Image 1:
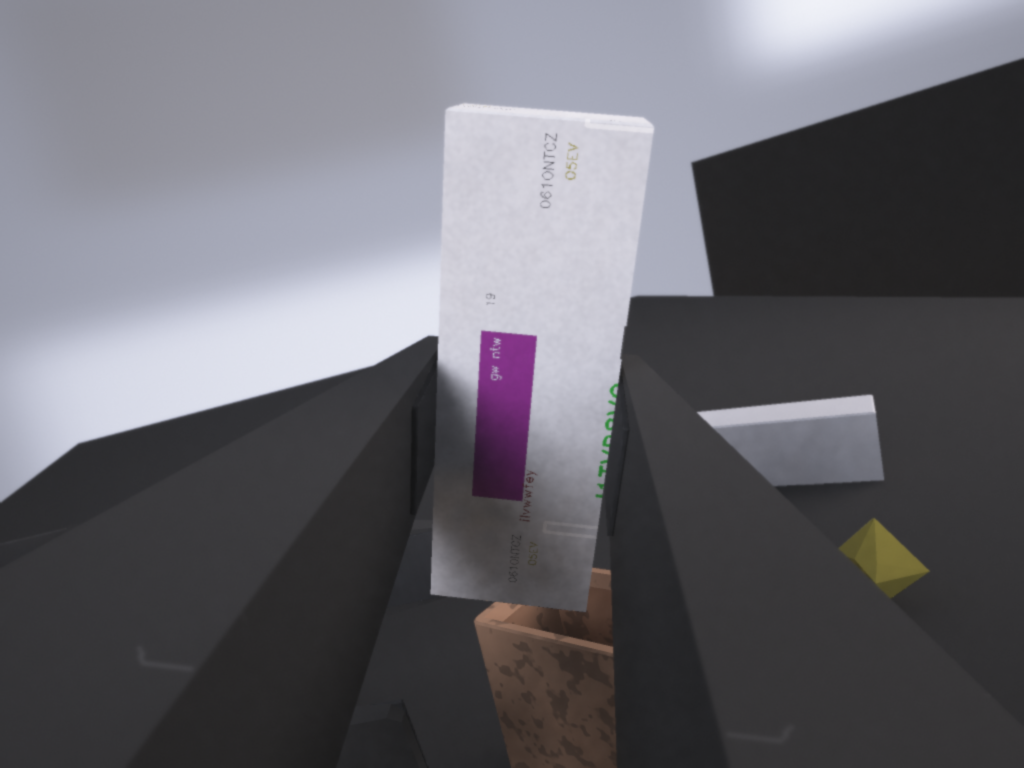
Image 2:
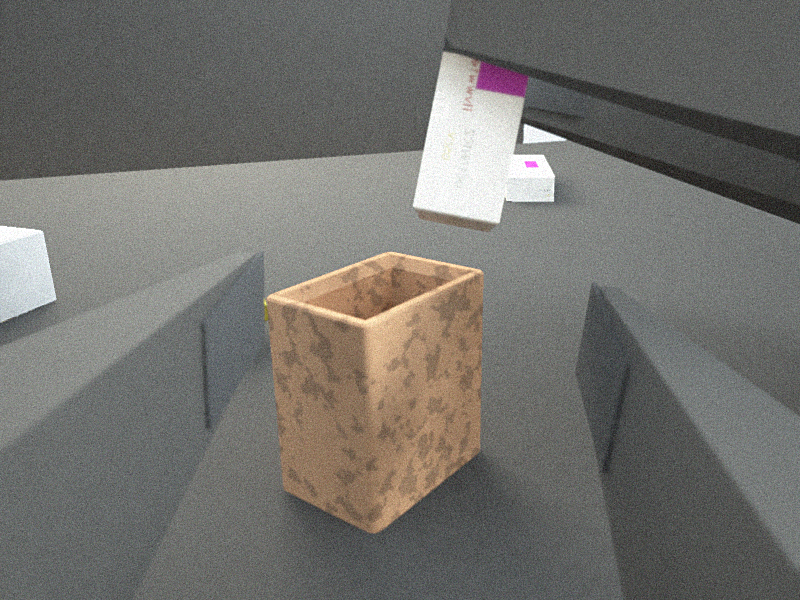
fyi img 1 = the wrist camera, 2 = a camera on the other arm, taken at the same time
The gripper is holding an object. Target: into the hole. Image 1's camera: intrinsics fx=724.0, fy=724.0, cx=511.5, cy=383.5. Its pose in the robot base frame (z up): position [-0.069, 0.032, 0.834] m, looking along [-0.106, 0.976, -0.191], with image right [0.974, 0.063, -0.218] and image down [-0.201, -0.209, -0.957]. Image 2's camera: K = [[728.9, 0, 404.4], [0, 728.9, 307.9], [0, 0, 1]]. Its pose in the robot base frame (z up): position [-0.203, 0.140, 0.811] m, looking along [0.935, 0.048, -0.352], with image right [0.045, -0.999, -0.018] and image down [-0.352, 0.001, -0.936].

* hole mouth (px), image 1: (583, 602)
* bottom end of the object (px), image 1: (511, 577)
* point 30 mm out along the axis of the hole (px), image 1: (548, 444)
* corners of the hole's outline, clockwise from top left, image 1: (498, 613), (549, 571), (672, 590), (625, 641)
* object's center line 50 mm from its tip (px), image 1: (537, 270)
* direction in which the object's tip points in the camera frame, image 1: [-0.07, 0.91, 0.40]
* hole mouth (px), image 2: (379, 282)
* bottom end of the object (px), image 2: (454, 221)
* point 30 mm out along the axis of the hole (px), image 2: (374, 112)
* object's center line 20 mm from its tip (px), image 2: (479, 98)
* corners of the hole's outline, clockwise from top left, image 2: (293, 294), (391, 257), (458, 272), (364, 314)
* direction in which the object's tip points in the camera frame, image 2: [-0.19, 0.98, 0.06]
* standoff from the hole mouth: 13.6 mm
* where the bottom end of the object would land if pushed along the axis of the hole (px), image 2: (454, 300)
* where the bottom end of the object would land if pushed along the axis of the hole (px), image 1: (529, 653)
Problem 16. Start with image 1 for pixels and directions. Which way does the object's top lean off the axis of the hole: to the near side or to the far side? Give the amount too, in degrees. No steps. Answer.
near side, 14°
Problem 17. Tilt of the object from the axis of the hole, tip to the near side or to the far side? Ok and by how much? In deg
far side, 14°
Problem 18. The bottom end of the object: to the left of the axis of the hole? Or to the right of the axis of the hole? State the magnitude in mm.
left, 10.9 mm
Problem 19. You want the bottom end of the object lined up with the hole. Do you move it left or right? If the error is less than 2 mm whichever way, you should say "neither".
right
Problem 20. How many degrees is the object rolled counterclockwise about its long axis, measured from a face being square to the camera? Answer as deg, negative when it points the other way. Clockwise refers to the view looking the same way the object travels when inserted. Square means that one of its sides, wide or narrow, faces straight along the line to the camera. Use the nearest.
-2
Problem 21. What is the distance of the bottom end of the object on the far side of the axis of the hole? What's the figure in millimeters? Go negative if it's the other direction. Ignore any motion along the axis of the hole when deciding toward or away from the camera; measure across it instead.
-12.1
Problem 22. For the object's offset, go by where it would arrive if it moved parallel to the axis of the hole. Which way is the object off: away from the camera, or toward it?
toward
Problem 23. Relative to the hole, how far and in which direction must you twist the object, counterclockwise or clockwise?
Twist it 33° clockwise.
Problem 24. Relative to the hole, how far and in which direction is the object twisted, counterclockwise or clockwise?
It's twisted 33° counterclockwise.
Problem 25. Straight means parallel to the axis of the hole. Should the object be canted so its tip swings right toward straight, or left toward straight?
Right
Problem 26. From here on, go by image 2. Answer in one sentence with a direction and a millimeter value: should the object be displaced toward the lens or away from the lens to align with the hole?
It should be displaced 9.8 mm away from the lens.
